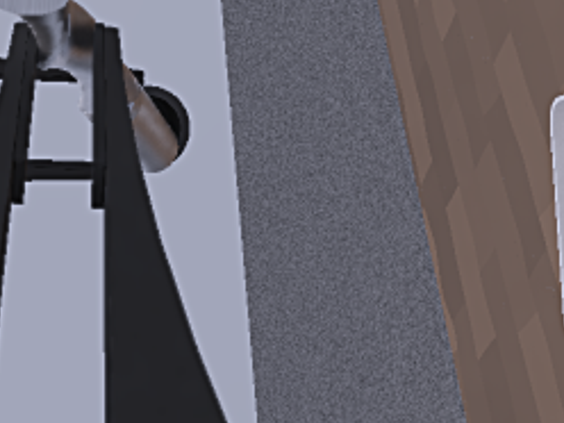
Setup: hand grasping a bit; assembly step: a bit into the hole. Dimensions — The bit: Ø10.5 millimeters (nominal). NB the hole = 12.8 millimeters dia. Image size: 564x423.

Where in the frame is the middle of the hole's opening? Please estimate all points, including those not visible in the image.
[148, 127]
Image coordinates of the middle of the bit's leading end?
[152, 147]
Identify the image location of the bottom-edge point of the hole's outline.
[148, 159]
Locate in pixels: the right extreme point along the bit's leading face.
[173, 146]
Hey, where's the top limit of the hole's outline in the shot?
[148, 95]
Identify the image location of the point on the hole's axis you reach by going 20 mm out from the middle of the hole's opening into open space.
[156, 131]
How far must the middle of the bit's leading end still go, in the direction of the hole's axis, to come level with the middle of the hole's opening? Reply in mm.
Can't tell exactly from nearly end-on: roughly 0 to 11 mm. A side view would help.
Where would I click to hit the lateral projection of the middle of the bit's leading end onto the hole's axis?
[149, 127]
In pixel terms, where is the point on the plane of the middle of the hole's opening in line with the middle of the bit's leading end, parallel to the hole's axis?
[152, 147]
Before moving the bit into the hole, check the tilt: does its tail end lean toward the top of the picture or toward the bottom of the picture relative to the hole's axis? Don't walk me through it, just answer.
Up
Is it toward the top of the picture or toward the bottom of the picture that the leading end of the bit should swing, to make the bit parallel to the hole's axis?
Up
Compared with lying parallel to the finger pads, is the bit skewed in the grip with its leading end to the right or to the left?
Right
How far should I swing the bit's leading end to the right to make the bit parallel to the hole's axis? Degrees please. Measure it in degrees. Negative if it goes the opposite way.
-14
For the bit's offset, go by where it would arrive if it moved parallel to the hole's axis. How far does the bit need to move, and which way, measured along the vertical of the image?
3.9 mm toward the top
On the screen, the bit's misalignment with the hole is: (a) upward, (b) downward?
(b) downward
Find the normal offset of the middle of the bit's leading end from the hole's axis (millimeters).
4.0 mm
